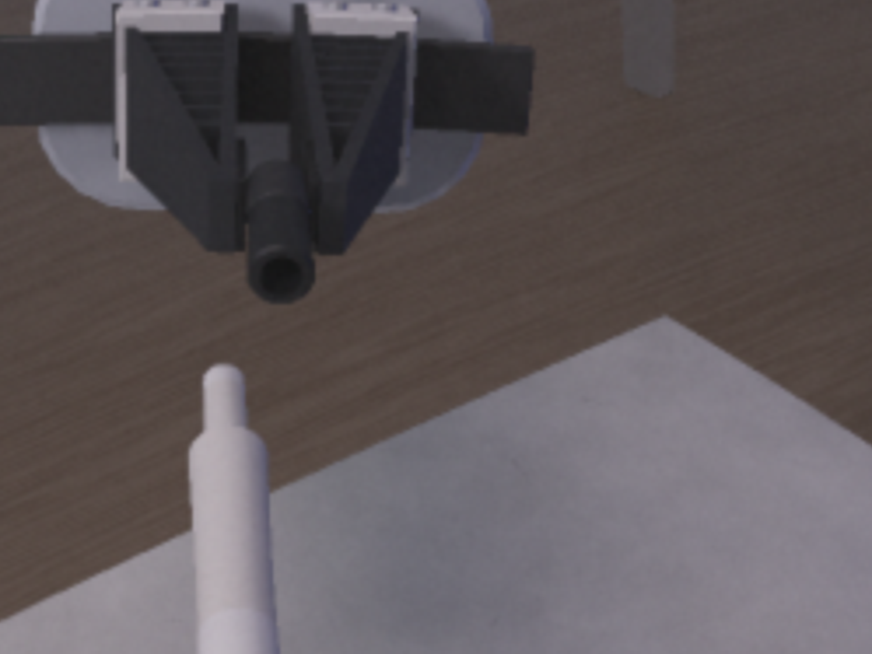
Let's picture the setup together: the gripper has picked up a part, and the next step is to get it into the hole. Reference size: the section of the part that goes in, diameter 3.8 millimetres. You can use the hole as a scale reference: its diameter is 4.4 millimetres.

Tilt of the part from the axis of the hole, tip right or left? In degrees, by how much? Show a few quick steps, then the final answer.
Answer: Tip at (223, 380)
30 mm back along its center line: (235, 597)
If it were straight, that would be at (219, 585)
The difference has a component of 15.4 px right
At about 12.88 px/mm, that's 15.4 / 12.88 = 1.2 mm
Its back end leans asin(1.2 / 30) = 2° that way, so its tip points left
=> Left, 2 degrees

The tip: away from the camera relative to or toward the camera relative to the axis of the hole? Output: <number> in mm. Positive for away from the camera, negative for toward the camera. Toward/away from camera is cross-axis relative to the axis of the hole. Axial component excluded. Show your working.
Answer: Tip at (223, 380), hole at (281, 276)
Gap along the axis ≈ 10.6 mm
Pushed straight in, it lands at (225, 326)
Its miss has a component of 48.5 px away from the camera
Scale that way ≈ 8.59 px/mm
Offset = 48.5 / 8.59 = 5.6 mm
=> +5.6

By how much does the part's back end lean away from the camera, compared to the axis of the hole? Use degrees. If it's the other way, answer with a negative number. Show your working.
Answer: If it were straight, the part would be seen about 32° from end-on
It's seen about 34° from end-on
Its back end leans 34 - 32 = 2° away from the camera, so its tip points toward the camera
=> +2

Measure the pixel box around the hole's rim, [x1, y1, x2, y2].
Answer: [259, 257, 303, 295]

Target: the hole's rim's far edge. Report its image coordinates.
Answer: (281, 295)
